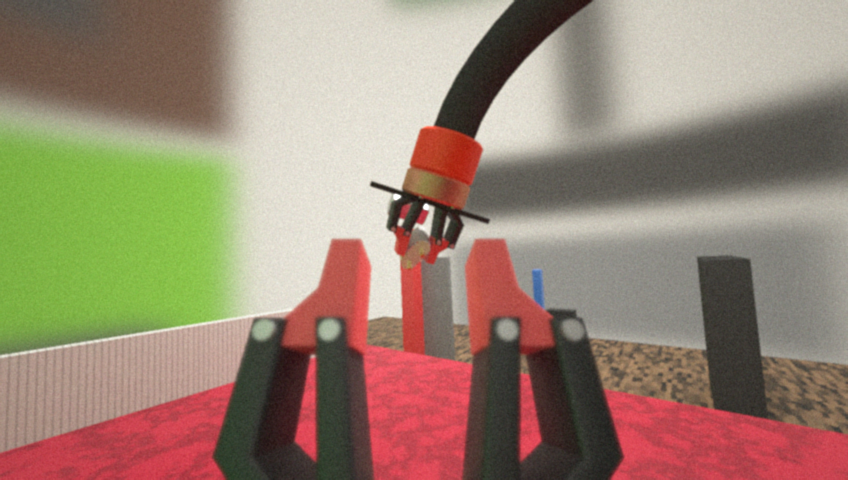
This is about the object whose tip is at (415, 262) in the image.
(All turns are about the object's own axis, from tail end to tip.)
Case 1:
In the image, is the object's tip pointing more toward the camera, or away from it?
Toward
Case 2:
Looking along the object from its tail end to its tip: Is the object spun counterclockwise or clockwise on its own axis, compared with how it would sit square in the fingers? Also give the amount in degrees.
Counterclockwise, 22 deg
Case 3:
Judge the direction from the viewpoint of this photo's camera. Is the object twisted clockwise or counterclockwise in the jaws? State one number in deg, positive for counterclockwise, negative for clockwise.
-22
